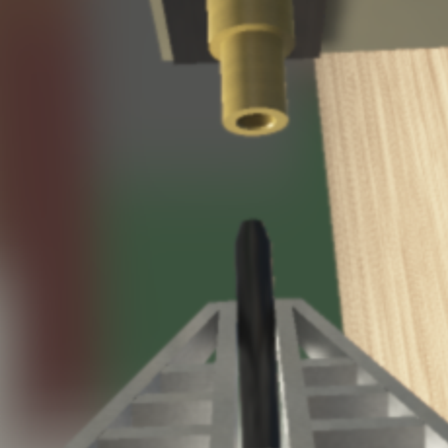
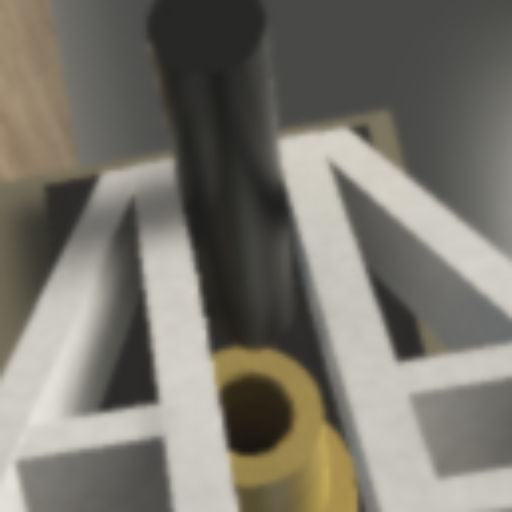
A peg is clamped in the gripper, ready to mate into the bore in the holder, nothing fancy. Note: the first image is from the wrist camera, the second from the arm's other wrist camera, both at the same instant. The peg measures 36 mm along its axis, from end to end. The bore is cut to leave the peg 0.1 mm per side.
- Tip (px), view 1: (251, 223)
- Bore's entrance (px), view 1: (255, 122)
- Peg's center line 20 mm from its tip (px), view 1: (257, 346)
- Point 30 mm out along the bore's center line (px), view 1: (263, 294)
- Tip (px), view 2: (253, 325)
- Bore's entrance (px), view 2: (247, 414)
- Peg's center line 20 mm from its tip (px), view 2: (230, 177)
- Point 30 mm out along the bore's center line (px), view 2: (213, 226)
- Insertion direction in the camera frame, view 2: [0.20, 0.51, 0.84]
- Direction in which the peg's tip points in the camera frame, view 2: [0.20, 0.51, 0.84]
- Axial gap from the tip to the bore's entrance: 18 mm
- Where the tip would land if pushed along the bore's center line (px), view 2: (270, 431)
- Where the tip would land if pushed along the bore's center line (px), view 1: (247, 118)
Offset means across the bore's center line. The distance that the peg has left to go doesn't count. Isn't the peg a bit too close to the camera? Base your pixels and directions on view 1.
Yes
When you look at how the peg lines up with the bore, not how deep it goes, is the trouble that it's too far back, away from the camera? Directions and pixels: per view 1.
No
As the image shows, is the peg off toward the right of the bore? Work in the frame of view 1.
No
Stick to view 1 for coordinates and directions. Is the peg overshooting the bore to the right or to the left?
left
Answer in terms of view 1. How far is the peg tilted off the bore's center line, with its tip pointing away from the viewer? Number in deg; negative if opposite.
0
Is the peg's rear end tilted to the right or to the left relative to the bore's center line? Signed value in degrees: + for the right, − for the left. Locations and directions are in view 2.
0
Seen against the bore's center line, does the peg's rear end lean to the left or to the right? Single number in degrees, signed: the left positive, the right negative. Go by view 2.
0
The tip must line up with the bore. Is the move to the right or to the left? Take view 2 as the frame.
Left
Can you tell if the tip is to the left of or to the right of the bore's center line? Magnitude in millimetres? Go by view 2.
1 mm right
